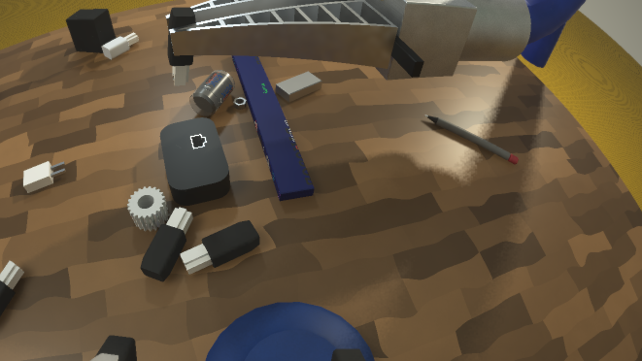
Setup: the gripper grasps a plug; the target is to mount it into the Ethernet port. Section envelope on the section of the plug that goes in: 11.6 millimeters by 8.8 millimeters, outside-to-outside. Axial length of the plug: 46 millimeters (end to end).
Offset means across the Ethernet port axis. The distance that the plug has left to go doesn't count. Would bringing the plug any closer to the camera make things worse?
No
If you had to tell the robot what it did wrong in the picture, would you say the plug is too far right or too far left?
I'd say it's too far left.
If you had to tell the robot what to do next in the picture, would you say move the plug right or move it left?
I'd say move it right.
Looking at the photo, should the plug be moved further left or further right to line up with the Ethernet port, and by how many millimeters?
Further right, 4.9 mm
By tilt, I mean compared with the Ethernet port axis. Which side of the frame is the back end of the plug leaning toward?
Right
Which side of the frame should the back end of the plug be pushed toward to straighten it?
Left
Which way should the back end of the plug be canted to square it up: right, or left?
It should be canted left.
